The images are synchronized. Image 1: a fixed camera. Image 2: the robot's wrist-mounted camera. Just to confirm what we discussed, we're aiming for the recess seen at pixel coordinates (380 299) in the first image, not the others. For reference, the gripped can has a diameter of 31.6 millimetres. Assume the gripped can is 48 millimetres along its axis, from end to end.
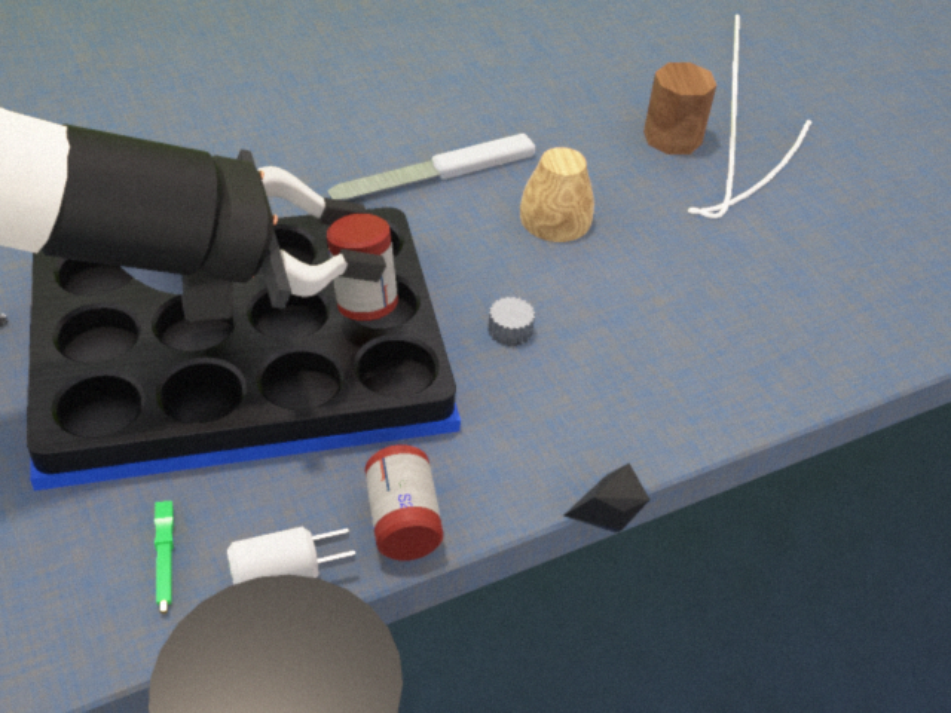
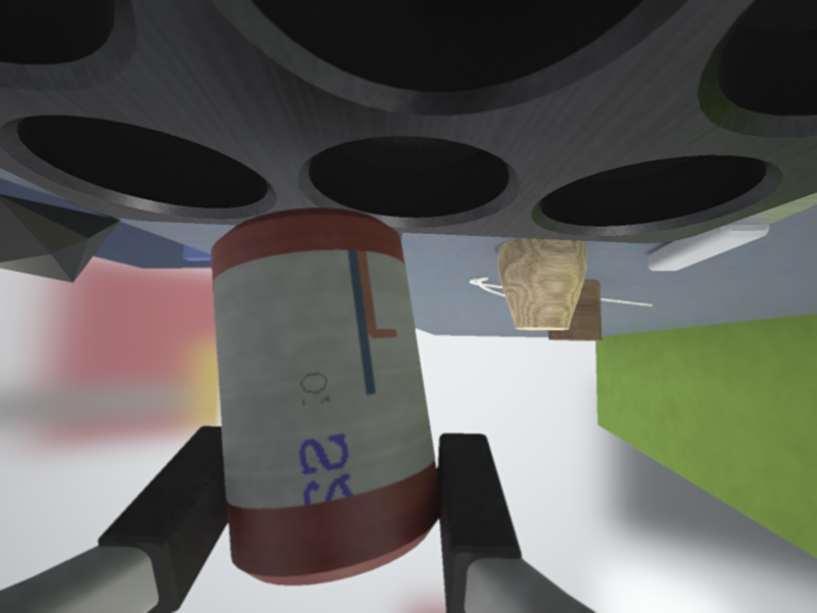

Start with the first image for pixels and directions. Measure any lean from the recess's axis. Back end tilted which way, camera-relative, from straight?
Away from the camera.

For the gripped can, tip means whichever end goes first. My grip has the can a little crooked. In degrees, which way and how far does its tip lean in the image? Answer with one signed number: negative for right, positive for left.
-6°

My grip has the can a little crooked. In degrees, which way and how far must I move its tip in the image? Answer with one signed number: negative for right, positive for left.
6°

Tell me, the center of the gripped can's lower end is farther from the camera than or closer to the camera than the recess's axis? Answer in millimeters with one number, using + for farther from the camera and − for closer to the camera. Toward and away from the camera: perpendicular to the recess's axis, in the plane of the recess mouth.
-18.8

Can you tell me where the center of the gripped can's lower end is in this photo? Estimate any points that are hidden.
(368, 305)

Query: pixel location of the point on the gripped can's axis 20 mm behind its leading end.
(363, 273)

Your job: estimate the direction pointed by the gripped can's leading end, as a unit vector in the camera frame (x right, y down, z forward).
[0.05, 0.79, 0.61]

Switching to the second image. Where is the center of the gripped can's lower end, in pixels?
(310, 242)

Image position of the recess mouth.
(408, 194)

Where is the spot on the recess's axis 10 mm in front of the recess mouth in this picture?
(407, 242)

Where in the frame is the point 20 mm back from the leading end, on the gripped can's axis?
(323, 356)

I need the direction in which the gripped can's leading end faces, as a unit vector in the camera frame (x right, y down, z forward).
[-0.15, -0.97, 0.17]

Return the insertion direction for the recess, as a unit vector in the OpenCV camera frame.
[0.03, -0.99, 0.11]

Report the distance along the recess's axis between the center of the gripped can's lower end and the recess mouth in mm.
13.5 mm

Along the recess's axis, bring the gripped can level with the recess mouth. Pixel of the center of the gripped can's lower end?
(314, 168)

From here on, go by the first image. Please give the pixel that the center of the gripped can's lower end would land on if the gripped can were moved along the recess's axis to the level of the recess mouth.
(368, 323)
